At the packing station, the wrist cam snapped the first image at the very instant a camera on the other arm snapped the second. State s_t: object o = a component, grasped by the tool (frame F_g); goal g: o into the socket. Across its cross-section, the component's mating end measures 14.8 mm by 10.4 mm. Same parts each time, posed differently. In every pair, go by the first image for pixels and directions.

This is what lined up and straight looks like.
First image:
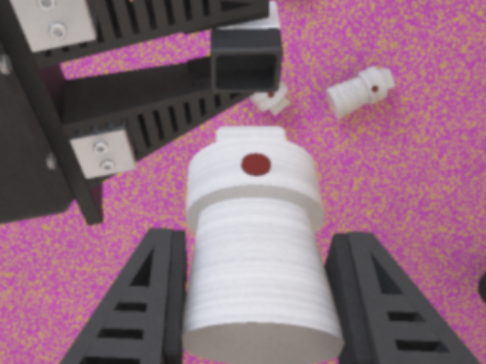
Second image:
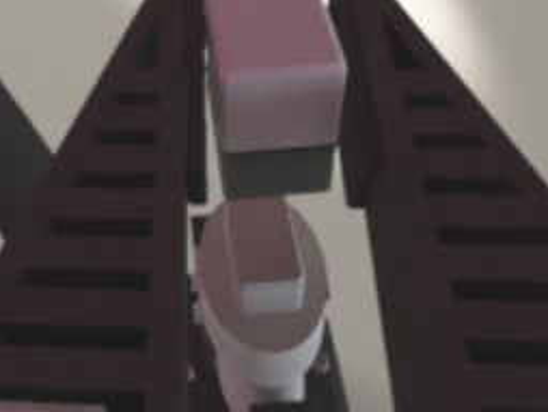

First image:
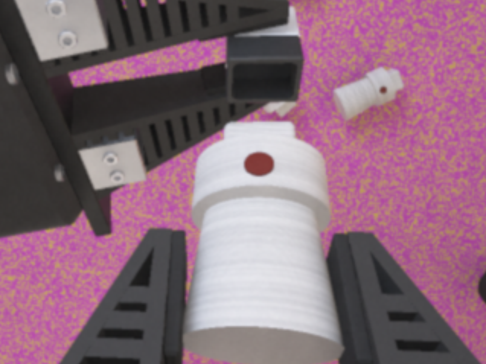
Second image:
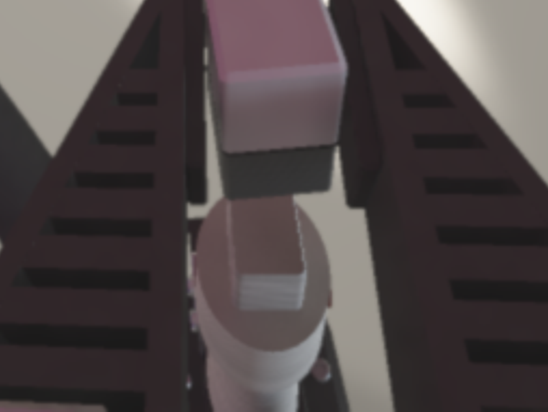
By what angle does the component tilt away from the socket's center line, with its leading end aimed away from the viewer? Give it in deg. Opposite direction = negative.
-2
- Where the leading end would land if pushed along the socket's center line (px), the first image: (255, 81)
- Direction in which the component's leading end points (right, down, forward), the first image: [0.12, -0.76, 0.64]
